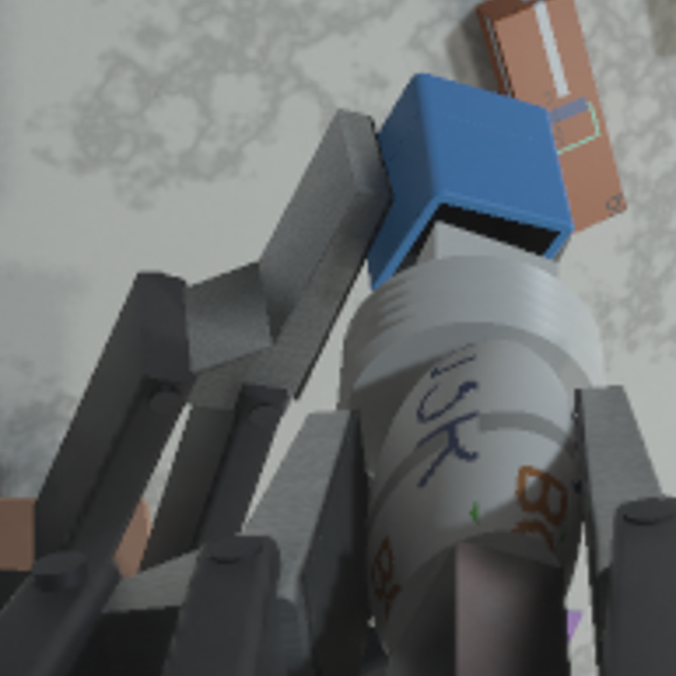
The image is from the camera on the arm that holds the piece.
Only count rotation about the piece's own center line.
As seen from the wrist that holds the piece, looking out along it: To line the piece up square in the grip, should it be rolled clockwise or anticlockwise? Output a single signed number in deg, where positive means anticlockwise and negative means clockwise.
+28.4

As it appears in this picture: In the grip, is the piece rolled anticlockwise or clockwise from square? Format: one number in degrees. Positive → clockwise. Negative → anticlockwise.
+28.4

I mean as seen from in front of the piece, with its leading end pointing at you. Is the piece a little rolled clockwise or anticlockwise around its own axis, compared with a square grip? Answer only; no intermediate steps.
anticlockwise

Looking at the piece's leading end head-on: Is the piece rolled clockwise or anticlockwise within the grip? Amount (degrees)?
28.4 degrees anticlockwise
